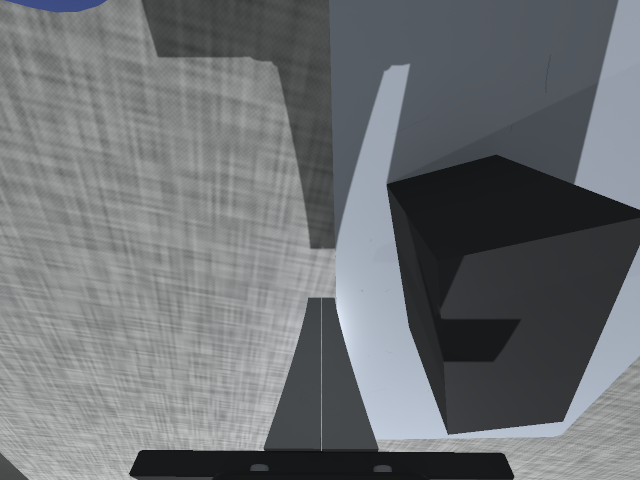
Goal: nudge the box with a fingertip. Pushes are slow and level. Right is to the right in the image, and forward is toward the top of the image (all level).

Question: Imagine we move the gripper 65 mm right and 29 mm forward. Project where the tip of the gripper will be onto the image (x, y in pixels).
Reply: (467, 254)

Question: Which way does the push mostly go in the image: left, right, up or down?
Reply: right

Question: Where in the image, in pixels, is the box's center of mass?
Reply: (471, 298)

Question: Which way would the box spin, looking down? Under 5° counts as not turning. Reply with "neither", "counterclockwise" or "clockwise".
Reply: clockwise
